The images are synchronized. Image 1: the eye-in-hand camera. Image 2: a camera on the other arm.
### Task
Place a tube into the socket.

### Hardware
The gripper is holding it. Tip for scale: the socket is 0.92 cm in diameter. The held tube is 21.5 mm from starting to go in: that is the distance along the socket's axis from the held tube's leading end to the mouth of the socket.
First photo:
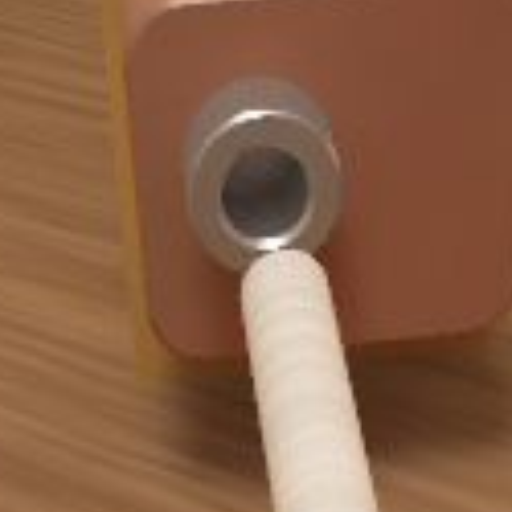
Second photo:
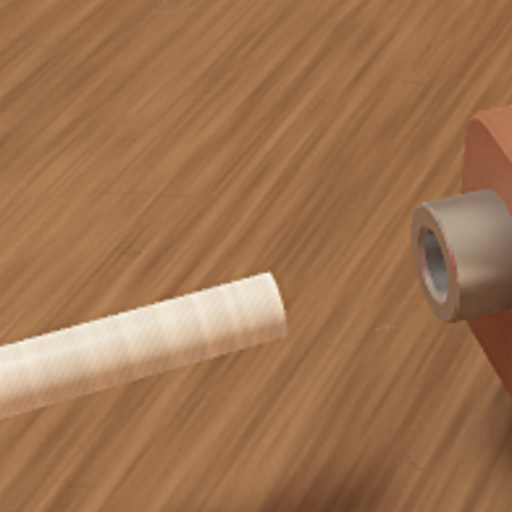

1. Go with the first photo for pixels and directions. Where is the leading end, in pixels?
[284, 293]
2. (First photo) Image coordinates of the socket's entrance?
[265, 196]
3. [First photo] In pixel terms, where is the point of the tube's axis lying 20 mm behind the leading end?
[305, 404]
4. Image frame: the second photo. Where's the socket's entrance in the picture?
[432, 264]
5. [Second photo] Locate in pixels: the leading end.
[277, 304]
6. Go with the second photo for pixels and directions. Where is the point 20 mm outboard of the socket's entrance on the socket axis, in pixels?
[288, 298]
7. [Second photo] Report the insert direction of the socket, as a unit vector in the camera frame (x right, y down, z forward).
[0.94, -0.21, 0.27]
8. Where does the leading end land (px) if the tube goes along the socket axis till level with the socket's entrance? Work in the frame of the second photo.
[432, 267]
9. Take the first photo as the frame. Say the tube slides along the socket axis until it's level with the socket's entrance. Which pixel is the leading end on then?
[265, 203]
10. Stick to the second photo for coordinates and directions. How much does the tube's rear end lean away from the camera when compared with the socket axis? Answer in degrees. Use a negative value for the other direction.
2
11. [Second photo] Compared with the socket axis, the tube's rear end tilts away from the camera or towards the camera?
away
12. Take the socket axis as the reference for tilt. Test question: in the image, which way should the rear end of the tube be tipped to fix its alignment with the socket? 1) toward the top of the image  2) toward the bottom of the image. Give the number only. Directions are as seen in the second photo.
1
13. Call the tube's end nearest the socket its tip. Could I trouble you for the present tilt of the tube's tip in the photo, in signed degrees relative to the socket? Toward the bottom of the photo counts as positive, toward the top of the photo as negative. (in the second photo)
-3°
